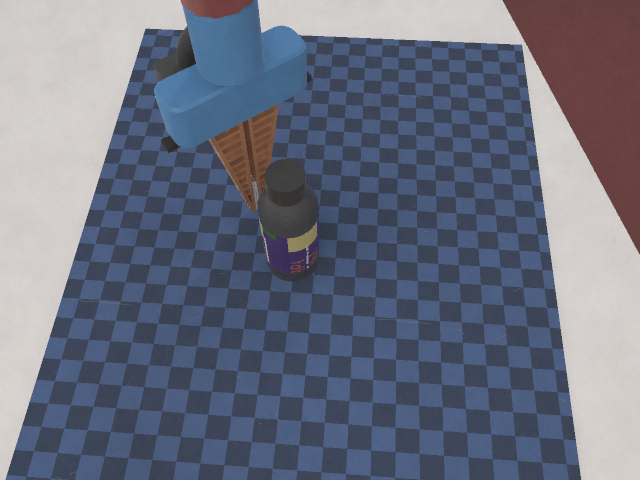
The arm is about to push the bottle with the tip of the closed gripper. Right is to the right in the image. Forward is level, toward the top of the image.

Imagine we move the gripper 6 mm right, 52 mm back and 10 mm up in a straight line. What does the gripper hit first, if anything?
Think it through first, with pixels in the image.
Path of the gripper's tip: (255, 204) to (258, 251)
Height above the table: 8 mm to 18 mm
After 35 mm, a finger hits the bottle at (269, 185).
Answer: The bottle
